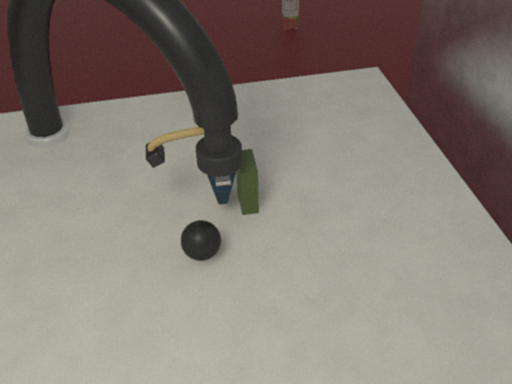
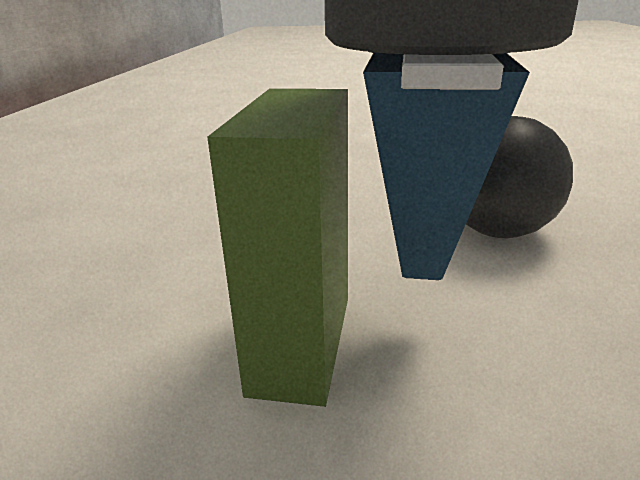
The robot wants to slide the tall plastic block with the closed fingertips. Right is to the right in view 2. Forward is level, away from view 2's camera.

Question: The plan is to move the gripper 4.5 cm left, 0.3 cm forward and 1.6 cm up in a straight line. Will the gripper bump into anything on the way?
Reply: Yes.
